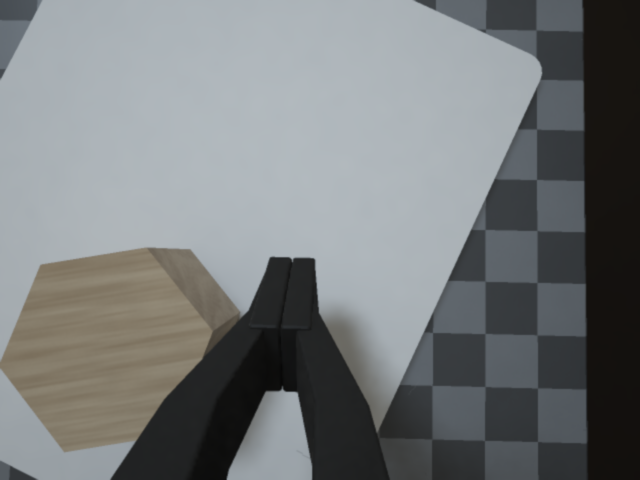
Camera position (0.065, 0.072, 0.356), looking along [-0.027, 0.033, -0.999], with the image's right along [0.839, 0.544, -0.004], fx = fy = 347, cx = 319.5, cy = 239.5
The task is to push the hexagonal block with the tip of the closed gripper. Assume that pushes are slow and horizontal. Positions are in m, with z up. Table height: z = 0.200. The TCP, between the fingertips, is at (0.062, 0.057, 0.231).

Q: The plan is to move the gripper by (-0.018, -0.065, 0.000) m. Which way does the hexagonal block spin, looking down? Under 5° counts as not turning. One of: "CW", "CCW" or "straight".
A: CW

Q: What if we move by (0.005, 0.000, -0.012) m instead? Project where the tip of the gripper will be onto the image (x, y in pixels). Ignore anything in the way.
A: (305, 289)

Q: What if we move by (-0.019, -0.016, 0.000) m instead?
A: (222, 294)

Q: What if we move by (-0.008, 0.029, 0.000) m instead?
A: (316, 206)

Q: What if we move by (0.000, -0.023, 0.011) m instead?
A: (251, 348)

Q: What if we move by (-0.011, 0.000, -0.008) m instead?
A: (269, 267)
